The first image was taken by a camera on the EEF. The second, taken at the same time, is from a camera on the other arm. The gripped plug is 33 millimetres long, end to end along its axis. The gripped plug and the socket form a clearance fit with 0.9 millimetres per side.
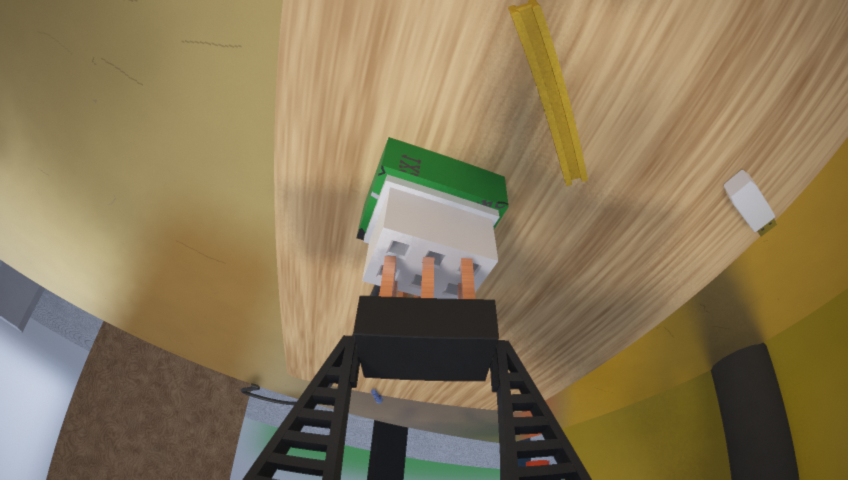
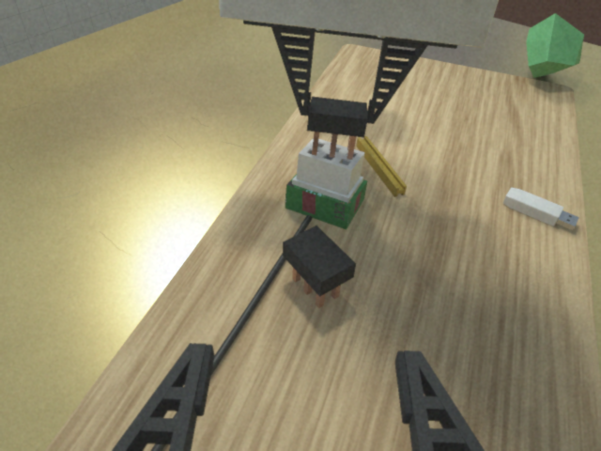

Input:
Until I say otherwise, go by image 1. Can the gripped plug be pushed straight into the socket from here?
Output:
No. Twist the gripped plug 20 deg clockwise, as seen from its tail end. Then slide it straight in.
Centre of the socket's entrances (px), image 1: [427, 271]
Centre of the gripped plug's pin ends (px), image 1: [428, 273]
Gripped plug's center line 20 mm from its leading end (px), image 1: [426, 324]
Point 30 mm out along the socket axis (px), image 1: [425, 350]
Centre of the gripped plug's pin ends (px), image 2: [332, 151]
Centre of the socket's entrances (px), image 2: [332, 153]
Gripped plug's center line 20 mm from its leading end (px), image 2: [336, 125]
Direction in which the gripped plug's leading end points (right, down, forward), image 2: [-0.08, 0.79, 0.61]
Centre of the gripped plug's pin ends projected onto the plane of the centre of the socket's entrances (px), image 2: [332, 152]
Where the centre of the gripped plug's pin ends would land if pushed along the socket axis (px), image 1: [428, 271]
